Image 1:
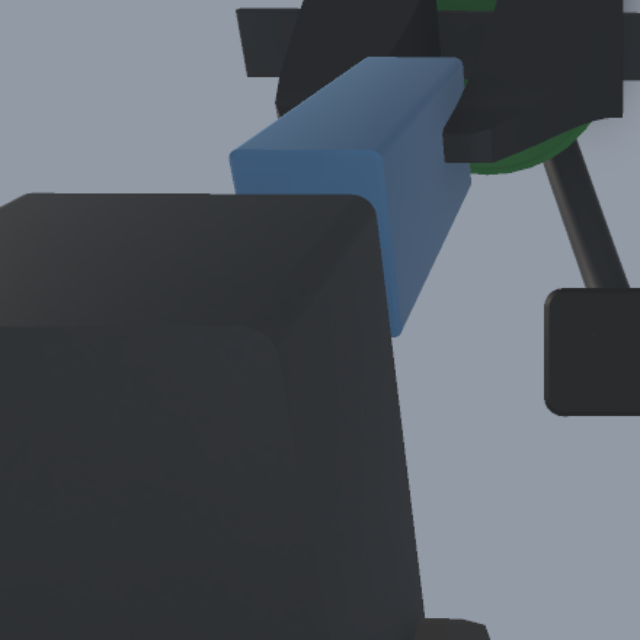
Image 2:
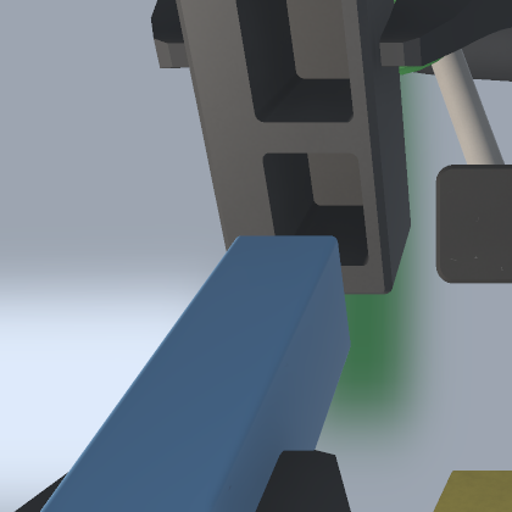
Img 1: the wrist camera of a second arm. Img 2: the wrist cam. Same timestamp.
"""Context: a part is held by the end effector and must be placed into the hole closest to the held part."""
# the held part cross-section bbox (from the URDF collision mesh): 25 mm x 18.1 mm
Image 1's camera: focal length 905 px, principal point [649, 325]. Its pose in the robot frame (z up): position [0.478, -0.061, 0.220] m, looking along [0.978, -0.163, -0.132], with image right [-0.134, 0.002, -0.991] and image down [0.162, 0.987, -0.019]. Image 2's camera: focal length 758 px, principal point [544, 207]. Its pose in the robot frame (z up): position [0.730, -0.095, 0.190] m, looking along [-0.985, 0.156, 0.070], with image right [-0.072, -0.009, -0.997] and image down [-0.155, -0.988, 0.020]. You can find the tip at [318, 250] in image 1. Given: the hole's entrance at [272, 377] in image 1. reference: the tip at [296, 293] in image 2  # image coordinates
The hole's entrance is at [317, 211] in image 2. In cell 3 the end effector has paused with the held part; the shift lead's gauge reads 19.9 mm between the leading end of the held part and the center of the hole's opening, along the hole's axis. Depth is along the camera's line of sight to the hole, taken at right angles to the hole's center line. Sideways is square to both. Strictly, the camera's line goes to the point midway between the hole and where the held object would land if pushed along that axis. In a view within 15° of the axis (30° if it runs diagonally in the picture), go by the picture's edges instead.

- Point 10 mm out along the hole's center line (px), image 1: [300, 336]
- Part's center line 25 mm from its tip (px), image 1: [367, 189]
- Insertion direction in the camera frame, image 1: [0.04, 0.44, -0.90]
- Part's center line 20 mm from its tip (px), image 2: [262, 360]
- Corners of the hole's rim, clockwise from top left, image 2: [261, 152], [357, 153], [369, 265], [280, 266]
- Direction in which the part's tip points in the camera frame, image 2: [-0.02, -0.44, 0.90]
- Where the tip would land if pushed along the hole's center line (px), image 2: [322, 241]
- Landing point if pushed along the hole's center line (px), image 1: [262, 318]

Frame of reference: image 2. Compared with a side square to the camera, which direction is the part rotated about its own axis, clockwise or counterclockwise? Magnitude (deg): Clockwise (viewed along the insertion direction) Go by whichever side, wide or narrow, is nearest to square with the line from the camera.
29 degrees counterclockwise

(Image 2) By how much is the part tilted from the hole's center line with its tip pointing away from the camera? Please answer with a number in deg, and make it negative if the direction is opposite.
0

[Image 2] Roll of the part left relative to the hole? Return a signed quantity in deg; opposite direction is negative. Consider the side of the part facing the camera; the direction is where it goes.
0

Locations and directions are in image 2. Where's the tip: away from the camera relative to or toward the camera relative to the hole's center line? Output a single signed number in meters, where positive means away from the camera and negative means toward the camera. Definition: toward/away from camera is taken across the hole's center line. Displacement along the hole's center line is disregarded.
0.0060

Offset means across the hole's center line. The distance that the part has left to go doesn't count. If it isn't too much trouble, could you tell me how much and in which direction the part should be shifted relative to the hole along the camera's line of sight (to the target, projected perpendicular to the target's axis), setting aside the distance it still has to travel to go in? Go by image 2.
6.0 mm toward the camera

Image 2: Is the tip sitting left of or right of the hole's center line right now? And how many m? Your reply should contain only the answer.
0.0037 m right

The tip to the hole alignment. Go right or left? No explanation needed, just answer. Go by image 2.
Left
